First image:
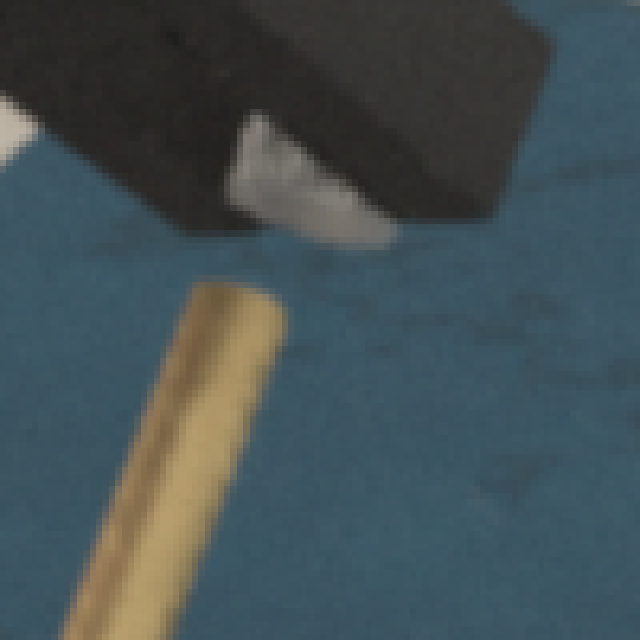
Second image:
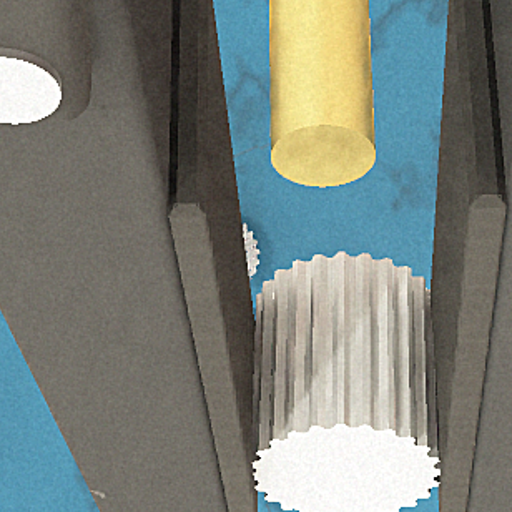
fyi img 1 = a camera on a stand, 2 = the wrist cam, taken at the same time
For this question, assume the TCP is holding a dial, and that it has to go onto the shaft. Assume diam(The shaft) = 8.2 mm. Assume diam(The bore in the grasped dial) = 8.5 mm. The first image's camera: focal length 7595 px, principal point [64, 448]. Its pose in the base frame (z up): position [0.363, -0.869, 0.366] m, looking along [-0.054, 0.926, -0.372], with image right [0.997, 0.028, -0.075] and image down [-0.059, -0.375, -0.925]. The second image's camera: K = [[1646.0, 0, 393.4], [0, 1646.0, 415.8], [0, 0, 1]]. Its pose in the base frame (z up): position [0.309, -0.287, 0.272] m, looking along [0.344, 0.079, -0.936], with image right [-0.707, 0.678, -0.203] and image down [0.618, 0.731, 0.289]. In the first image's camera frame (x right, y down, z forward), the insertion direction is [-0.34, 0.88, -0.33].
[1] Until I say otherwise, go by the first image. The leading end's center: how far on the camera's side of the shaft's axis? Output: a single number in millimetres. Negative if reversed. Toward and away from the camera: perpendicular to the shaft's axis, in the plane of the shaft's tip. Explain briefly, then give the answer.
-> The first image: leading end at [309, 213], shaft at [241, 305]
The second image: leading end at [346, 307], shaft at [323, 156]
Let g be the gap along the axis, d the offset away from the first image's camera, and s the offset to the right in the first image
s ≈ 2.5 mm
In the first image it looks 9.0 mm out along the axis: 0.93 g - 0.36 d = 9.0
In the second image it looks 1.4 mm across the axis (right is positive): 0.77 d - 0.63 s = 1.4
Solving: g = 11.2 mm, d = 3.9 mm
Answer: -3.9
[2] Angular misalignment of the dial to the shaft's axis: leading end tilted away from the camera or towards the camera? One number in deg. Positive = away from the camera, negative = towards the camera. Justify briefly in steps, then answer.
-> Leading end at [309, 213]
10 mm back along its center line: [343, 101]
If it were straight, that would be at [348, 107]
The difference has a component of 3.9 px towards the camera
At about 4.67 px/mm, that's 3.9 / 4.67 = 0.8 mm
Its back end leans asin(0.8 / 10) = 5° that way, so its leading end points away from the camera
Answer: 5
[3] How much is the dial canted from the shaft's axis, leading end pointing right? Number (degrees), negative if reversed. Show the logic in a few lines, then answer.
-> Leading end at [309, 213]
10 mm back along its center line: [343, 101]
If it were straight, that would be at [348, 107]
The difference has a component of 6.2 px left
At about 12.18 px/mm, that's 6.2 / 12.18 = 0.5 mm
Its back end leans asin(0.5 / 10) = 3° that way, so its leading end points right
Answer: 3
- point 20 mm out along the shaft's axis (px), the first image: [321, 90]
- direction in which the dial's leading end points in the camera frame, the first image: [-0.29, 0.92, -0.25]
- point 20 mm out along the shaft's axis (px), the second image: [329, 383]
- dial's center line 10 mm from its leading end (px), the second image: [345, 417]
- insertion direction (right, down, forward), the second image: [-0.04, -0.89, 0.45]
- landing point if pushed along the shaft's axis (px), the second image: [342, 188]
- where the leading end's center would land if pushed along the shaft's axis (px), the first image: [264, 332]
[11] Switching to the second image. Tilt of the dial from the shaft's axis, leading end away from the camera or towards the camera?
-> away
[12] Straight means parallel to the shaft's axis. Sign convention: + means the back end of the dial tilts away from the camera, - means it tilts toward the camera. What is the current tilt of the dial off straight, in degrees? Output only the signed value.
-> -5
